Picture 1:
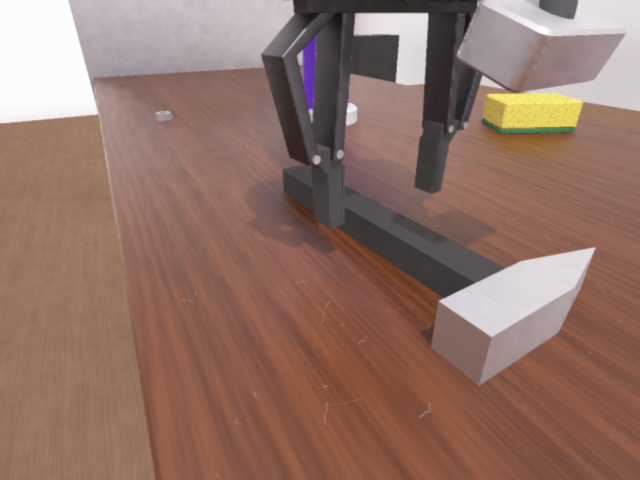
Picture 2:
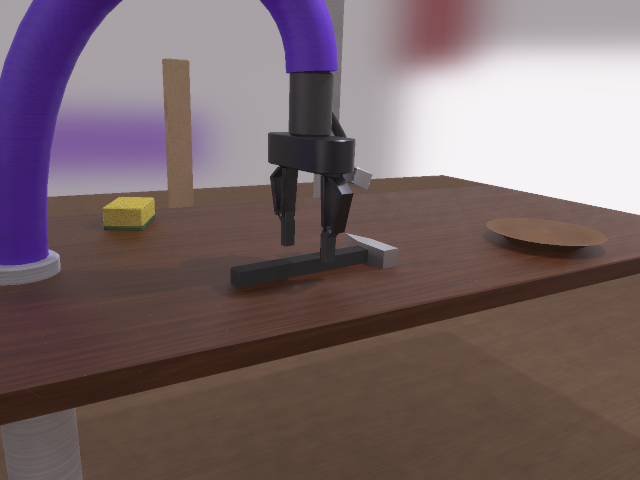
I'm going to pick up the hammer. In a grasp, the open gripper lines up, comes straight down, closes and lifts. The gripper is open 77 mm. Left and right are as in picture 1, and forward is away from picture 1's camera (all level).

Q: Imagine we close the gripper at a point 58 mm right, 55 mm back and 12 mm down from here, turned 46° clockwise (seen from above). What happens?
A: A finger hits the hammer on the way in.
